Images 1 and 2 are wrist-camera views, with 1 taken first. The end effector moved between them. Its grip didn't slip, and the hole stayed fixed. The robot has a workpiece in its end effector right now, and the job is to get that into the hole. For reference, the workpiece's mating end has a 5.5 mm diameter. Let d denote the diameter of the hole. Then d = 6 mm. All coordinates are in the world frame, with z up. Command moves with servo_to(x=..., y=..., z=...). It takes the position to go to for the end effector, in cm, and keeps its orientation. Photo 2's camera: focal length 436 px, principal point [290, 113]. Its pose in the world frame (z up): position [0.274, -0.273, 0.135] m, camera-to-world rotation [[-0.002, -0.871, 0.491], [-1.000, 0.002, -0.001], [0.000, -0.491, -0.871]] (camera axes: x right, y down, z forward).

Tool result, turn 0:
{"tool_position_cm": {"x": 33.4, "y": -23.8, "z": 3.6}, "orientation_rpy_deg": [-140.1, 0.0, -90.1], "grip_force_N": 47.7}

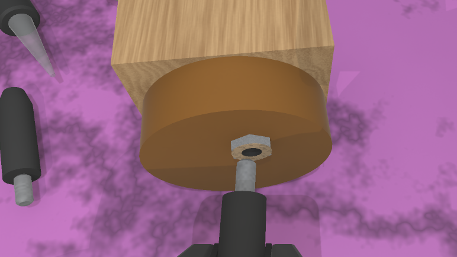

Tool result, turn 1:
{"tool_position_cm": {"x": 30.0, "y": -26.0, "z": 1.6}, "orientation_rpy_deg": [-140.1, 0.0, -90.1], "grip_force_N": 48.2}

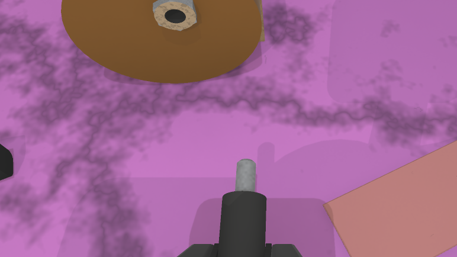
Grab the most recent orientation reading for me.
[-140.1, 0.0, -90.1]

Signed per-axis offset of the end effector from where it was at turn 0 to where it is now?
{"x": -3.4, "y": -2.2, "z": -2.0}
